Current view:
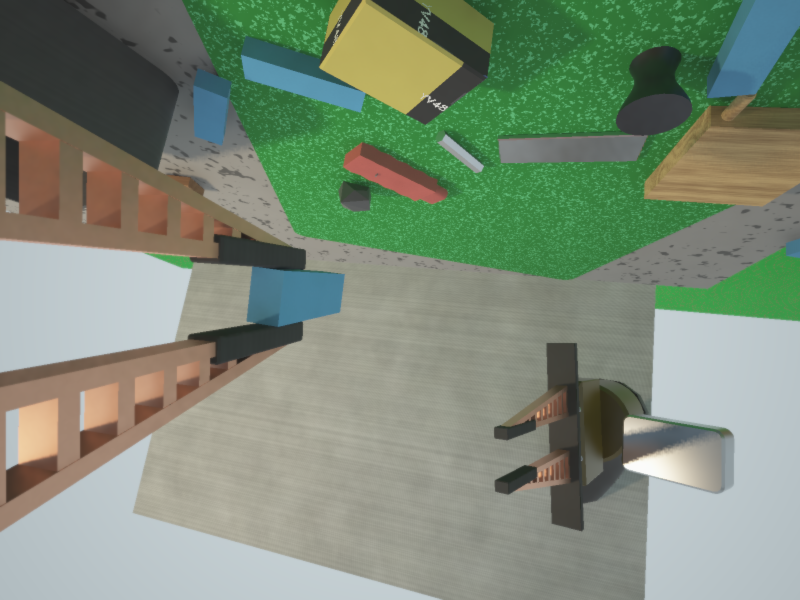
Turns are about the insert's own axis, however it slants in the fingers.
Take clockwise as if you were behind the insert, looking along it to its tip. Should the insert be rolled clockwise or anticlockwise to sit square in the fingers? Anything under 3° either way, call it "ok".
anticlockwise
